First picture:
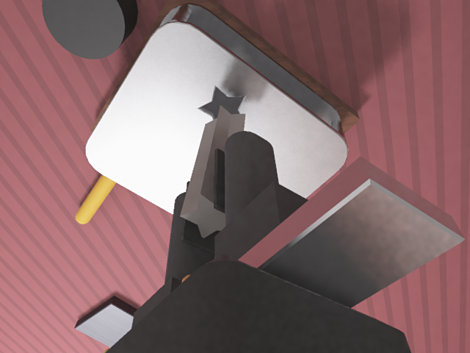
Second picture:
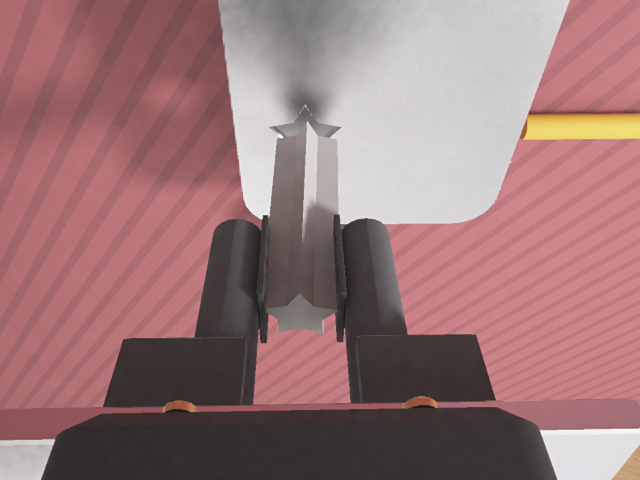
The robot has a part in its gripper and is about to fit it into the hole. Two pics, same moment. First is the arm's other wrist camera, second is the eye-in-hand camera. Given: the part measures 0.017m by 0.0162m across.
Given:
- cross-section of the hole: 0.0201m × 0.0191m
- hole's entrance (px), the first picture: (223, 109)
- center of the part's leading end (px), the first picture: (227, 124)
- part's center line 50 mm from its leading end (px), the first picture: (213, 203)
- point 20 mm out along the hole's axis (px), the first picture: (218, 134)
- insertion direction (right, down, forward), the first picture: [0.08, -0.60, 0.80]
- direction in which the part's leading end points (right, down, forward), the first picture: [0.07, -0.57, 0.82]
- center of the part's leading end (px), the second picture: (307, 146)
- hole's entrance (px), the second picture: (305, 136)
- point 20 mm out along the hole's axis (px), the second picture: (305, 182)
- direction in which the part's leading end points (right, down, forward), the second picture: [0.01, -0.76, 0.65]
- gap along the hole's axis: 8 mm
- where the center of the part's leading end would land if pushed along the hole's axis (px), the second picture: (306, 128)
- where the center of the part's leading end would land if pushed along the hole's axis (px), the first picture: (229, 114)
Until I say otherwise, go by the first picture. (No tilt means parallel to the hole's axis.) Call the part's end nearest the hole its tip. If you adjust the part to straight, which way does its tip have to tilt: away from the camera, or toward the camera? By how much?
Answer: Toward the camera, 2 degrees
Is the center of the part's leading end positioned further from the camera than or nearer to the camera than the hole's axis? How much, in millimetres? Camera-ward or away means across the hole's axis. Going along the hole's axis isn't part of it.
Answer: further, 2 mm
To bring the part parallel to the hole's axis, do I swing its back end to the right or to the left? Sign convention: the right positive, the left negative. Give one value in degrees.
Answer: 0
